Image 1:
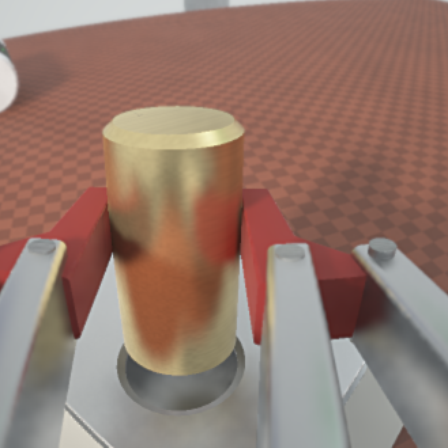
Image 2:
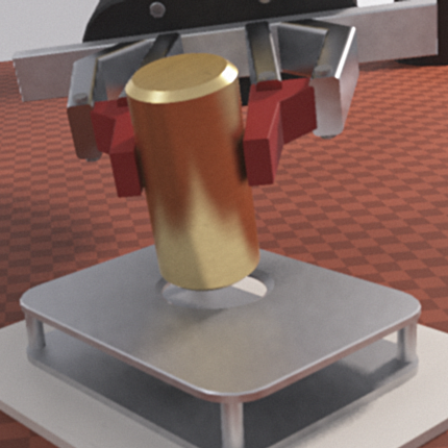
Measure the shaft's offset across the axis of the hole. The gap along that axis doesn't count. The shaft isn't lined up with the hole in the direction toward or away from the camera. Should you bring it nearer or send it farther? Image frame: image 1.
Nearer
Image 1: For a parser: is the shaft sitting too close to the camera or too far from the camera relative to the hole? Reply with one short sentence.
It is too far from the camera.
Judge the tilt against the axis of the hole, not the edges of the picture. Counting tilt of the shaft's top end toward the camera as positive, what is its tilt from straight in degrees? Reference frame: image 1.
-10°
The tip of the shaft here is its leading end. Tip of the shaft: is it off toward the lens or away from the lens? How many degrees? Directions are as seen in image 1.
Toward the lens, 10°
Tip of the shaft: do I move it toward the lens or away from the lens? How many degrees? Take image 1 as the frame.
Away from the lens, 10°
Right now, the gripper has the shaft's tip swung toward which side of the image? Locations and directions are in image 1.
Left
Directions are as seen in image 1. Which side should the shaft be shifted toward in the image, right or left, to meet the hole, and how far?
Left, 1 mm
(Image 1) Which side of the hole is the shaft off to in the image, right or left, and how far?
Right, 1 mm
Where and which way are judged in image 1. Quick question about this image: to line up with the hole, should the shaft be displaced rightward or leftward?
It should be displaced leftward.
